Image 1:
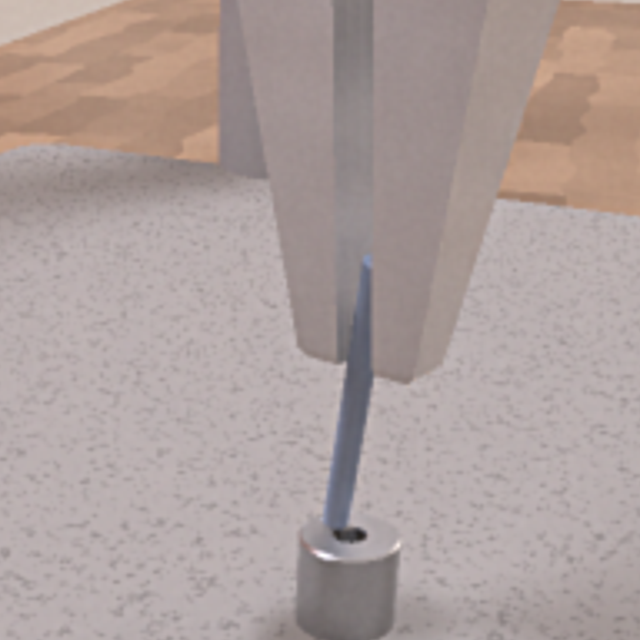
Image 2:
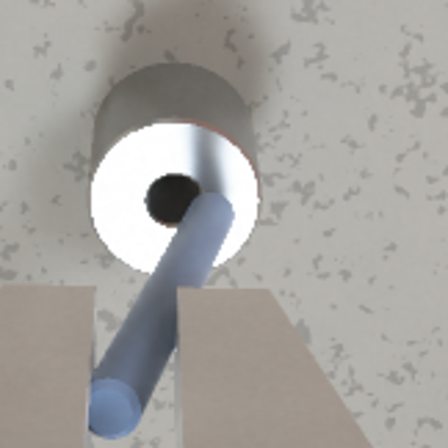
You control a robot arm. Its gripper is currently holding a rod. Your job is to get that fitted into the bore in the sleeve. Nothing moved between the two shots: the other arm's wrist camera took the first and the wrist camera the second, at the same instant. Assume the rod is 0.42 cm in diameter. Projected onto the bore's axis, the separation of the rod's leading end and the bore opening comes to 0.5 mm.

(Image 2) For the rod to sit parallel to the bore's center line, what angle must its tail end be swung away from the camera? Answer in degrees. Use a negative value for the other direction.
8.2

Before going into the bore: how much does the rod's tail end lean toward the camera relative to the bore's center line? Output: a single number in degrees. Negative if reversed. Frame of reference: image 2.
8.2

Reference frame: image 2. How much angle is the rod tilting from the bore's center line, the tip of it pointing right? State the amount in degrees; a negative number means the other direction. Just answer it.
9.9

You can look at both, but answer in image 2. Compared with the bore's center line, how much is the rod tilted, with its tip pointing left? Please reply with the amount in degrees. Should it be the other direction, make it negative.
-9.9

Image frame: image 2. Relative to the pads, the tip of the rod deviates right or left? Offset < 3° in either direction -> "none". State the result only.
right

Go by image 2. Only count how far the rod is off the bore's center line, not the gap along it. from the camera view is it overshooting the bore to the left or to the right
to the right

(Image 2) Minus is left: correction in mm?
-3 mm

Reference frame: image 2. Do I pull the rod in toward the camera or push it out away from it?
Pull it in toward the camera, 1 mm.
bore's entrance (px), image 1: (350, 534)
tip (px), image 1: (335, 522)
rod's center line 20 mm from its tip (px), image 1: (352, 418)
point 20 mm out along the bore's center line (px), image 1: (357, 414)
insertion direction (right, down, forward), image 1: [-0.02, 0.86, 0.52]
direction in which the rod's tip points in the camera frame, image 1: [-0.09, 0.73, 0.68]
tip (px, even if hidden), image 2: (212, 213)
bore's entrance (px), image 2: (174, 200)
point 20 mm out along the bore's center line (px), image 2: (176, 302)
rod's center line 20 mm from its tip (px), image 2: (175, 284)
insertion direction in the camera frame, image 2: [-0.02, -0.26, 0.97]
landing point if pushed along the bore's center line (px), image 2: (212, 210)
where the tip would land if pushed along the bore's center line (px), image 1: (335, 525)
